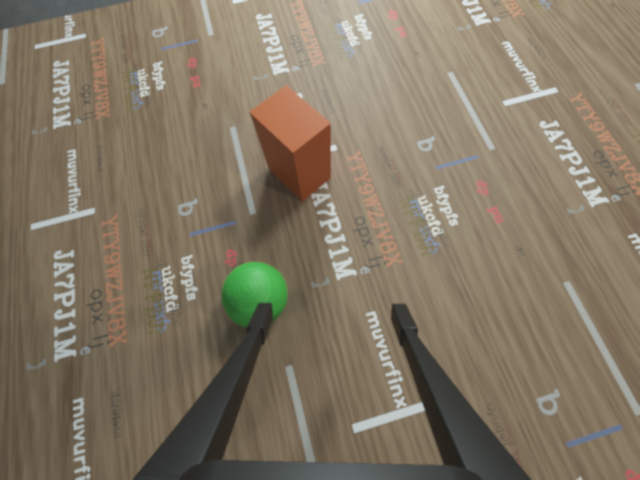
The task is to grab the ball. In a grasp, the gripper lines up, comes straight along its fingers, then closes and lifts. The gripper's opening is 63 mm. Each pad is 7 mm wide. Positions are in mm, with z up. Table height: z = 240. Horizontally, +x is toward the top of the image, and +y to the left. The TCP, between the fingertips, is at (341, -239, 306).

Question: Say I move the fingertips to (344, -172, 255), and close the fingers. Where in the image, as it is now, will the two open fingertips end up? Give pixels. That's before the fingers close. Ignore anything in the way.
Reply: (187, 317) and (278, 318)

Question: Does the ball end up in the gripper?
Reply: No.
